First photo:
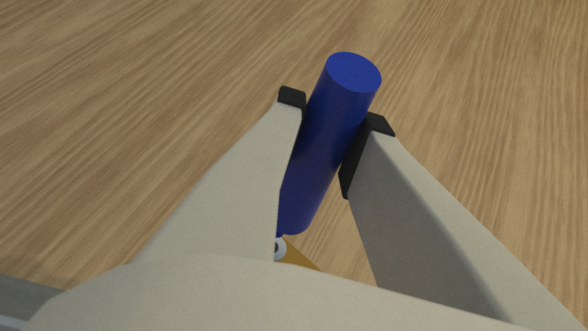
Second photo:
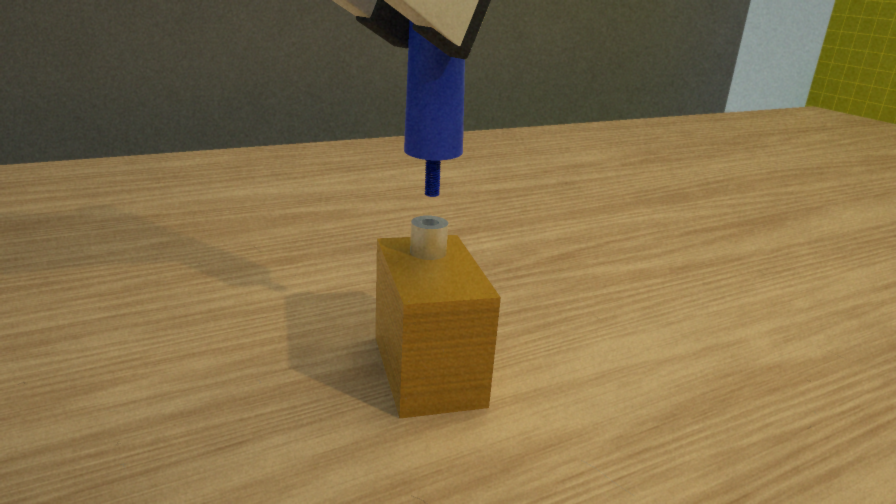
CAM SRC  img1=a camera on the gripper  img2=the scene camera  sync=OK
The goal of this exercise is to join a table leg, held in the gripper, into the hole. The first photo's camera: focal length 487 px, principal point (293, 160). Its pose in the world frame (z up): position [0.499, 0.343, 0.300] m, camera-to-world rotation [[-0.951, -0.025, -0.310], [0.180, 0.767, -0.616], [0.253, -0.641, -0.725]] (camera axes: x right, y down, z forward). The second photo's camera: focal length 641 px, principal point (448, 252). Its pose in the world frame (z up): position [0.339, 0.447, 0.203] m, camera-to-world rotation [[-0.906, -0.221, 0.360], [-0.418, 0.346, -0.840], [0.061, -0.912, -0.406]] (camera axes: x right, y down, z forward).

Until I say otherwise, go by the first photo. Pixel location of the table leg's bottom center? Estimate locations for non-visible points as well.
(276, 232)

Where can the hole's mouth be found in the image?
(271, 246)

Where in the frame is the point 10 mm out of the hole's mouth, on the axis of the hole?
(276, 234)

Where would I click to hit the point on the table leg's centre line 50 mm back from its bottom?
(309, 164)

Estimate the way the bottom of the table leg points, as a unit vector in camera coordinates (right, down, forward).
[-0.26, 0.60, 0.75]

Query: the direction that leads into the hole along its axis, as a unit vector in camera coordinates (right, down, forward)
[-0.25, 0.64, 0.72]

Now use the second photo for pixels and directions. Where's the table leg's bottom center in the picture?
(432, 194)

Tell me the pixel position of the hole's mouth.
(429, 222)

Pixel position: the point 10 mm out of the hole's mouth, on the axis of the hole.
(431, 198)

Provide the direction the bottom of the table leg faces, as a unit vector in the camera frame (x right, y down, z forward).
[-0.04, 0.89, 0.45]

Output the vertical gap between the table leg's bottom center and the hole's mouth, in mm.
11.5 mm

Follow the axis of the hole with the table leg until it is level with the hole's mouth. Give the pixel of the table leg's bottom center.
(430, 221)

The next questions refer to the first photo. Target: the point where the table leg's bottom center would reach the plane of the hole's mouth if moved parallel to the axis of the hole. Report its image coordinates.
(271, 245)

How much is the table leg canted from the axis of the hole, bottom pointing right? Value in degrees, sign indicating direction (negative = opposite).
-1

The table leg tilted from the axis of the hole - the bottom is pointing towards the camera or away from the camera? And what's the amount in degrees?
Away, 2°

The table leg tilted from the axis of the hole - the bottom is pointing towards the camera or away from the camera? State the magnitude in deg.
Away, 2°
